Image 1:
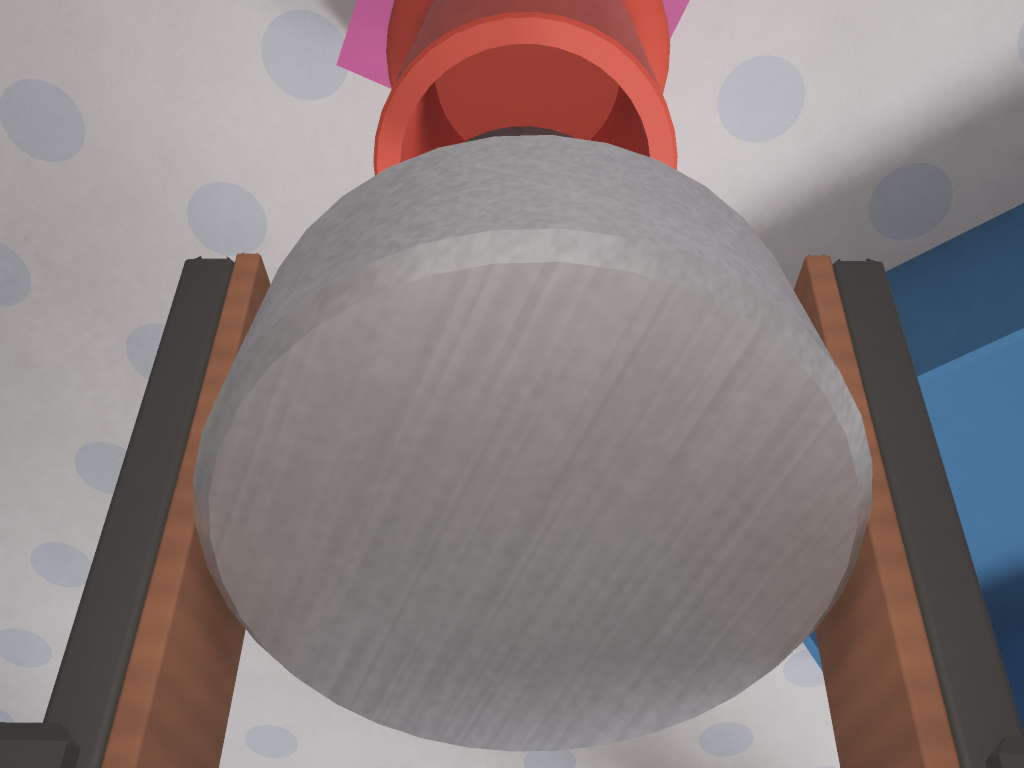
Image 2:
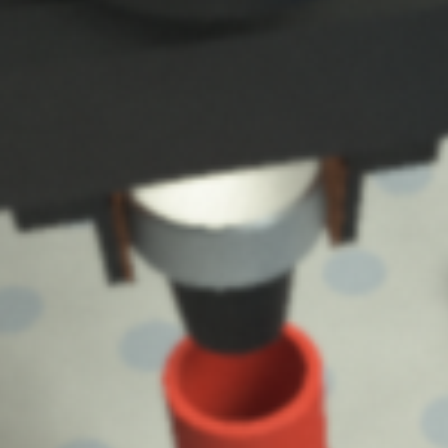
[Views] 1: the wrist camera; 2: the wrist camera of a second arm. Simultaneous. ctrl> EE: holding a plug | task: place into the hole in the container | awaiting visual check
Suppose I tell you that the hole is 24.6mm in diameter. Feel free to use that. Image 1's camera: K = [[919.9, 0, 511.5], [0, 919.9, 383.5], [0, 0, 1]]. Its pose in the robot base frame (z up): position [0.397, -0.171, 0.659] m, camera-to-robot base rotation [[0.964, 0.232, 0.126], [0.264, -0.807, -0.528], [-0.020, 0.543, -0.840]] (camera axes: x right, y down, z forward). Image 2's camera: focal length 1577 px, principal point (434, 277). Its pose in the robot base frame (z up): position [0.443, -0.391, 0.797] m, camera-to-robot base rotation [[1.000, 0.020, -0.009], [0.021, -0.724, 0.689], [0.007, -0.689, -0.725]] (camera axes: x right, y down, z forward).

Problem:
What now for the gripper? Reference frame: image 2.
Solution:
It's lined up and straight, so guide it straight in.
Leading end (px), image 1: (522, 237)
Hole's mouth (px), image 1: (524, 173)
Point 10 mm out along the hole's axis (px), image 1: (523, 213)
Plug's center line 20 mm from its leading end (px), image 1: (526, 360)
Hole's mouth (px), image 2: (242, 371)
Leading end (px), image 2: (235, 316)
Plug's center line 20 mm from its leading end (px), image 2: (228, 237)
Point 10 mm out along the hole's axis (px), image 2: (238, 336)
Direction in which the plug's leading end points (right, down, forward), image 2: [-0.03, 0.69, 0.72]
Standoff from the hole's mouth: 15.3 mm
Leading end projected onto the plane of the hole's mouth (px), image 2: (242, 371)
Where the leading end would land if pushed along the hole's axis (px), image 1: (524, 173)

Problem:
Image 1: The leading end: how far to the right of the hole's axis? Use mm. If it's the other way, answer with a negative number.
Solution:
-0.1
